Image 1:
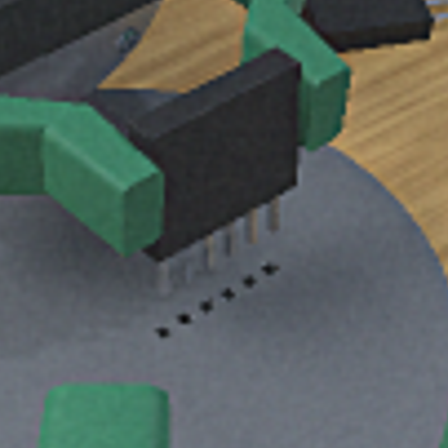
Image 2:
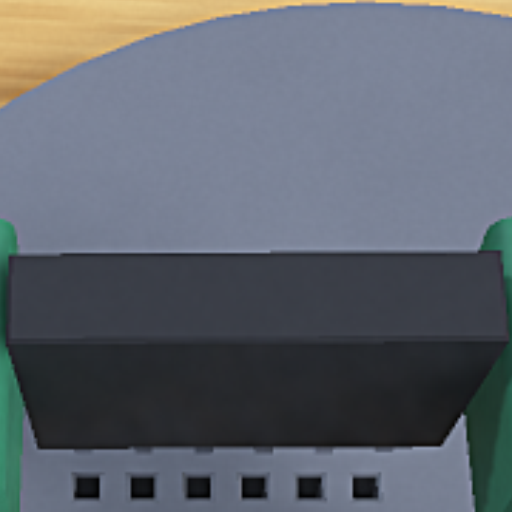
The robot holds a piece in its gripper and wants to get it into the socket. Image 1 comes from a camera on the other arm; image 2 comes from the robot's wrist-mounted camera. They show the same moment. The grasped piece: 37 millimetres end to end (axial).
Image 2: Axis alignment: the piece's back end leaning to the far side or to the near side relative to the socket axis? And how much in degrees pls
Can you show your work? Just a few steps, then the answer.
If it were straight, the piece would be seen about 23° from end-on
It's seen about 15° from end-on
Its back end leans 23 - 15 = 8° to the near side, so its bottom points to the far side
Answer: 8° to the near side
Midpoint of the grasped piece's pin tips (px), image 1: [219, 260]
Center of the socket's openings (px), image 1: [217, 299]
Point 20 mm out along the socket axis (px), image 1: [223, 225]
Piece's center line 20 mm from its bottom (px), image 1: [217, 172]
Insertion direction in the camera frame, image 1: [-0.05, 0.55, 0.83]
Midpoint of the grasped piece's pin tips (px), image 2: [233, 444]
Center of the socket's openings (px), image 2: [226, 486]
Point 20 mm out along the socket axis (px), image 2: [238, 396]
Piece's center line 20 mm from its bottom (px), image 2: [243, 374]
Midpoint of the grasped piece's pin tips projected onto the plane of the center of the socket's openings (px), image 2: [227, 489]
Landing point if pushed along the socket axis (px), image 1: [216, 298]
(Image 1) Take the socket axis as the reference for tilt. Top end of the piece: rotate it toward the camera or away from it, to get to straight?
Toward
